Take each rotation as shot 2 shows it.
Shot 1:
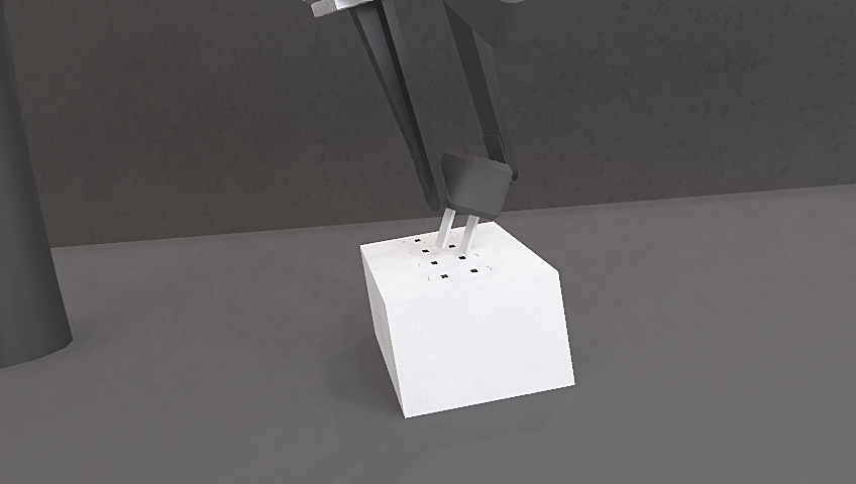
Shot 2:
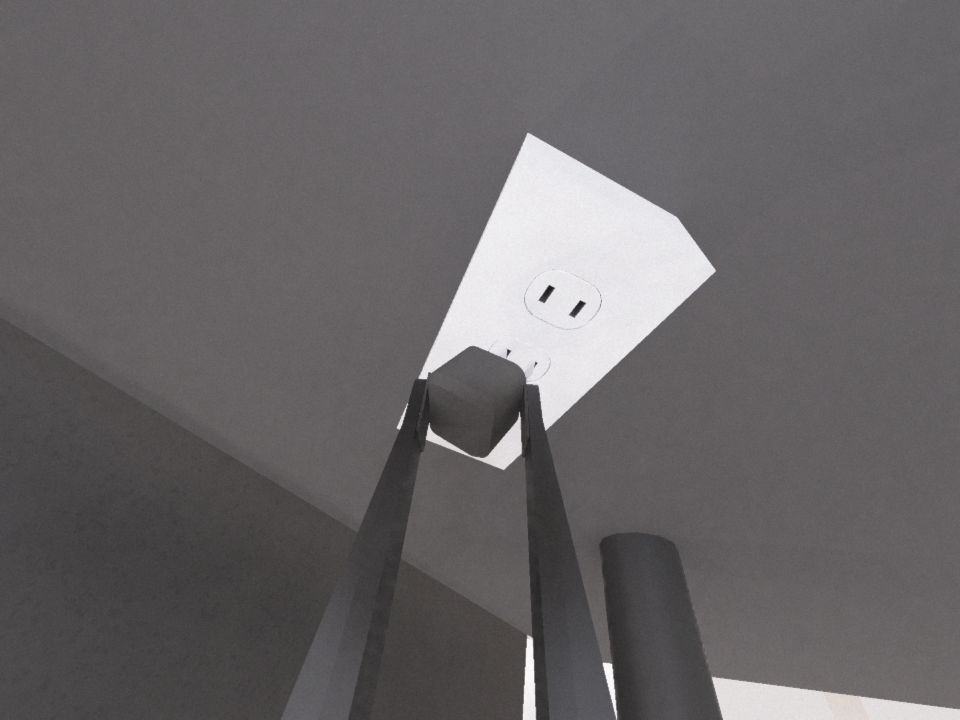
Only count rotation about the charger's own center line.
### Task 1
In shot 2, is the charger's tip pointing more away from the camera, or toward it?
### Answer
Away
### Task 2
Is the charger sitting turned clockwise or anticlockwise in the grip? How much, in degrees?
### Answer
3.5° clockwise
